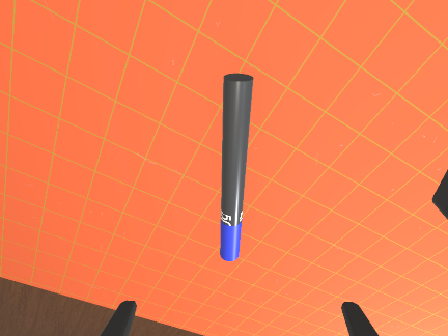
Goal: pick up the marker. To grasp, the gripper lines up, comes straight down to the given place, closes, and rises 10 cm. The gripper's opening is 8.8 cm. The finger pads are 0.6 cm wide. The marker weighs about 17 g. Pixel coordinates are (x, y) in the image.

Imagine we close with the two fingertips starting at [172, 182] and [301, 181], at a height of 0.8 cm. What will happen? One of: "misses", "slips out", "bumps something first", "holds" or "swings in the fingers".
holds
